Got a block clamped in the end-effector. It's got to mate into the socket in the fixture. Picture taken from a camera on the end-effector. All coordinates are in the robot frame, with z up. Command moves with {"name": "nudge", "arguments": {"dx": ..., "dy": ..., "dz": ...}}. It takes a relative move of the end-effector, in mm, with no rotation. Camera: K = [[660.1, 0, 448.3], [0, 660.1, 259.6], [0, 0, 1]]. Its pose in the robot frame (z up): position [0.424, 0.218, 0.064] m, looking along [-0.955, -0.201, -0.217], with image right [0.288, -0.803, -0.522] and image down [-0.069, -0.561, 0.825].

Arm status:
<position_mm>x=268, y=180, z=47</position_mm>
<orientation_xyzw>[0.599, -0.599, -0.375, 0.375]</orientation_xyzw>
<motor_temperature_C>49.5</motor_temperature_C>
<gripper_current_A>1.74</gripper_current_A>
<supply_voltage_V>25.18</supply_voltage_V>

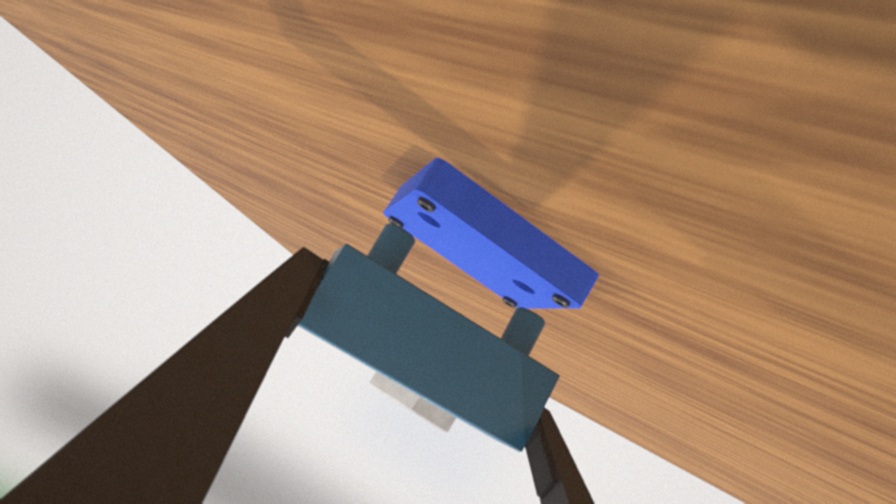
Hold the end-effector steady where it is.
{"name": "nudge", "arguments": {"dx": 0, "dy": 0, "dz": 0}}
